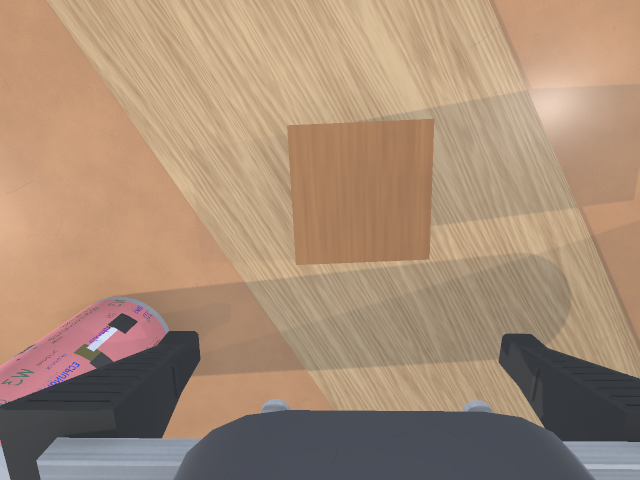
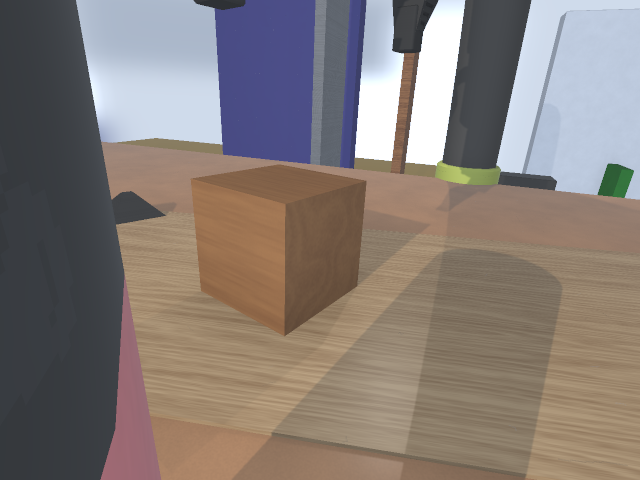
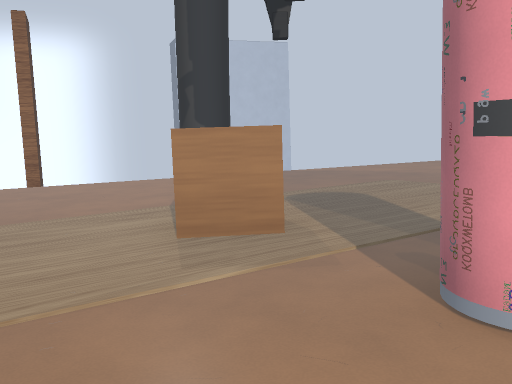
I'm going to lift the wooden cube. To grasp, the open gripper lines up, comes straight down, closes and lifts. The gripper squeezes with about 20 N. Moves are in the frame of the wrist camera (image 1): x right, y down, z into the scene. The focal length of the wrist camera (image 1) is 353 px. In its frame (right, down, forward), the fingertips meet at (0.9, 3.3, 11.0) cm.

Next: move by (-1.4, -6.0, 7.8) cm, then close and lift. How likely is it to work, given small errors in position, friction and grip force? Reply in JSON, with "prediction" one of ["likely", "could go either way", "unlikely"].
{"prediction": "unlikely"}
